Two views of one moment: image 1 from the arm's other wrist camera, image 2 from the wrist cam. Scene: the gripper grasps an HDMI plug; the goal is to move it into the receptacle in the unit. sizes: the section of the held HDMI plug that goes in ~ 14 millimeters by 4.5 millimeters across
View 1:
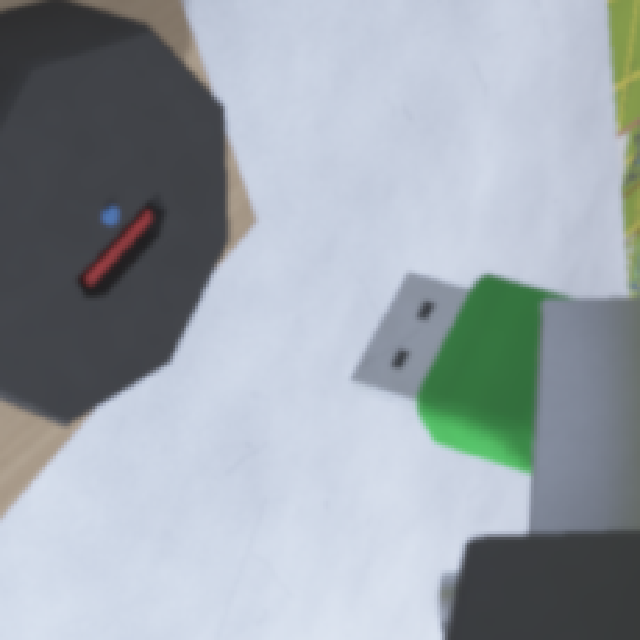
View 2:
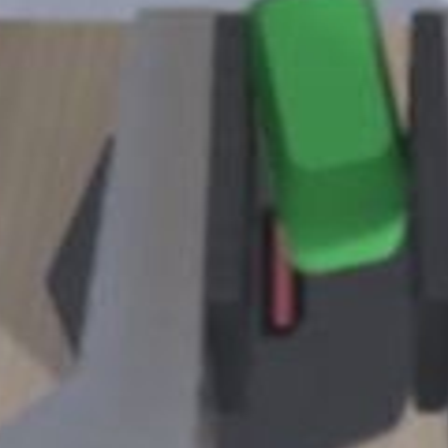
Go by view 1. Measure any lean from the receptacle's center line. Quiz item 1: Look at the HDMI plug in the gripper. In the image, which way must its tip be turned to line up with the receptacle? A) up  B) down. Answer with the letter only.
A
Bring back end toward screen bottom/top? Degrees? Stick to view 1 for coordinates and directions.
Toward screen bottom, 3°
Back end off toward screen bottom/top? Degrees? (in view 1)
Toward screen top, 3°
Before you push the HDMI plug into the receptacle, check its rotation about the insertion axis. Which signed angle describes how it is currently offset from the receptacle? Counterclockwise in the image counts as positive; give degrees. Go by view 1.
+11°
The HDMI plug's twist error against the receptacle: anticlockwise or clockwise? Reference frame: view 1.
The twist error is anticlockwise.
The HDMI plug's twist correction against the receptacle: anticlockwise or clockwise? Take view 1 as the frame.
The twist correction is clockwise.
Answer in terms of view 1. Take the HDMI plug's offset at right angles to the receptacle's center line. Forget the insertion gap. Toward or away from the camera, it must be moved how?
Toward the camera
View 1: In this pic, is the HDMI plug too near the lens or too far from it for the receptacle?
Too far
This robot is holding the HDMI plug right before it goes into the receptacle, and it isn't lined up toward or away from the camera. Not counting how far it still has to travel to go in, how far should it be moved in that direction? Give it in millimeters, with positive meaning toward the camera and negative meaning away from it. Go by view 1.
+5 mm
